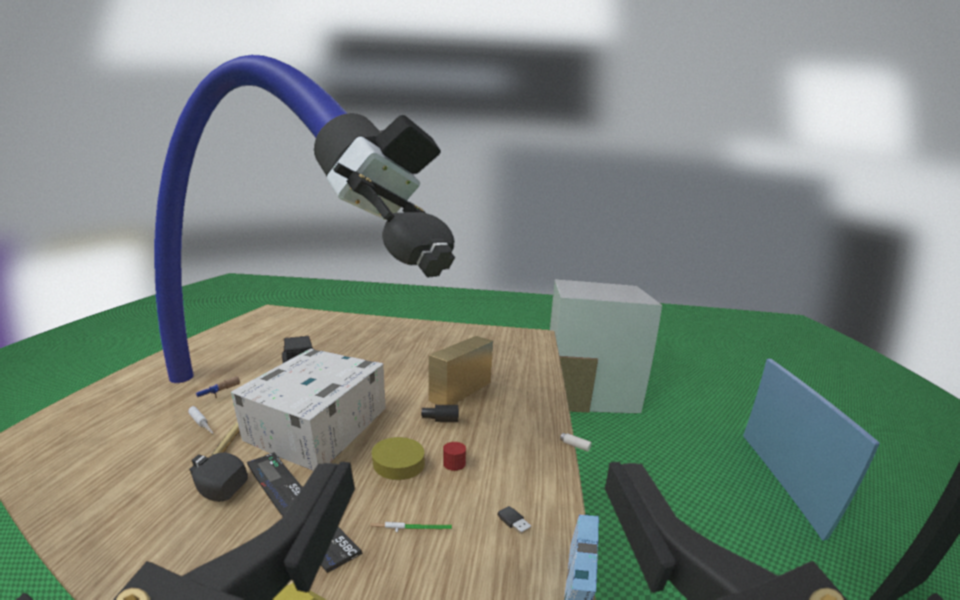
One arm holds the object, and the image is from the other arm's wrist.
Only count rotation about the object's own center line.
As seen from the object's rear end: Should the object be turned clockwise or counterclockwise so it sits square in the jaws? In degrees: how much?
23° counterclockwise
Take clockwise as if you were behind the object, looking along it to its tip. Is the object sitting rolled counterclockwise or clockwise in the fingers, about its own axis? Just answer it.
Clockwise
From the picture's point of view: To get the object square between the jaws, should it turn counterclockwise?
No
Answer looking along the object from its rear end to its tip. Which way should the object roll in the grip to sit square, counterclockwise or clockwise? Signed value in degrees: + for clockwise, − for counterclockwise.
-23
